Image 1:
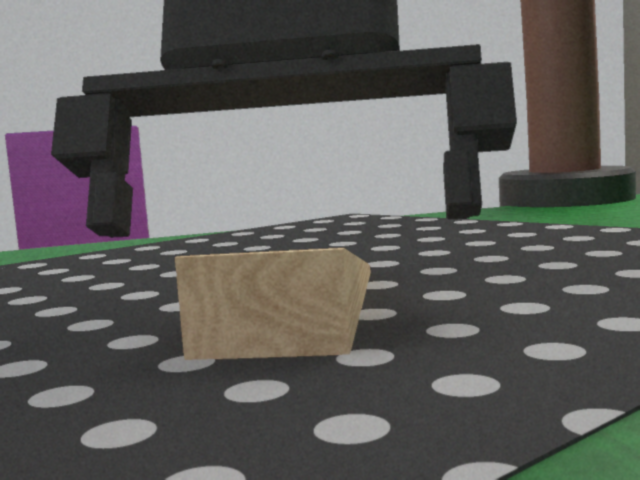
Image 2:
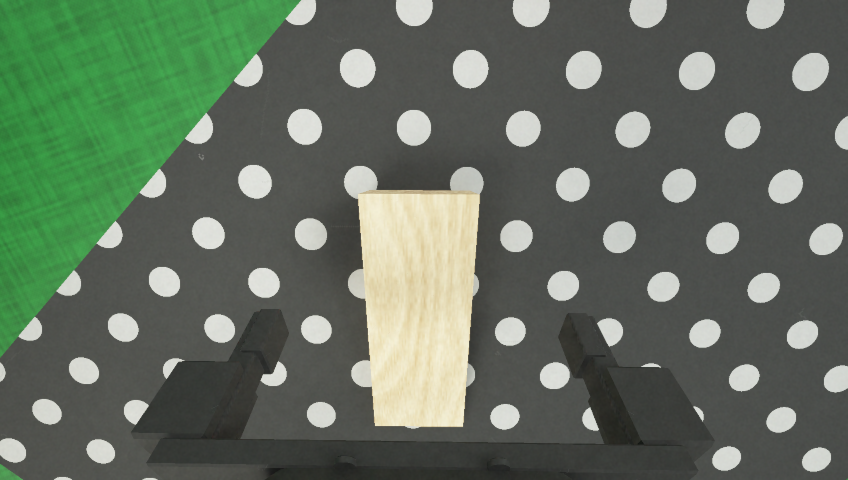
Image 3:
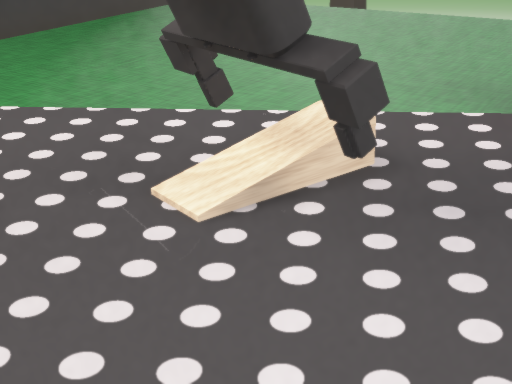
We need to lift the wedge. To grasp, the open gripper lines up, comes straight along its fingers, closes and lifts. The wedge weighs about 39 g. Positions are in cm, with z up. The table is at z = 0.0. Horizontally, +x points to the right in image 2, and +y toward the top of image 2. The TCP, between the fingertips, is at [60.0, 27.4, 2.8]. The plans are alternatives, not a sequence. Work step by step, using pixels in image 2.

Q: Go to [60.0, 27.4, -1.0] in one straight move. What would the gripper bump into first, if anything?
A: Path of the gripper's tip: [423, 323] to [424, 287]
Height above the table: 2.8 cm to -1.0 cm
After 2.7 cm, a finger hits the table at [299, 305].
Answer: The table

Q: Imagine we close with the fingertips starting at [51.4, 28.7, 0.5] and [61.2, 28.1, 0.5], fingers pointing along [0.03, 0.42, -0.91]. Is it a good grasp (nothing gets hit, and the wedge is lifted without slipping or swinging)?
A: Open fingertips: [216, 269] and [452, 284]
Their height above the table: 0.5 cm
Way in: a finger hits the wedge at [454, 320].
Answer: No.

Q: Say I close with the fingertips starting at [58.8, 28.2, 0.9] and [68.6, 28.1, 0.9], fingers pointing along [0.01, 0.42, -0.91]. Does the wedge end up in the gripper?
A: Open fingertips: [394, 282] and [635, 286]
Their height above the table: 0.9 cm
Way in: a finger hits the wedge at [377, 313].
Answer: No
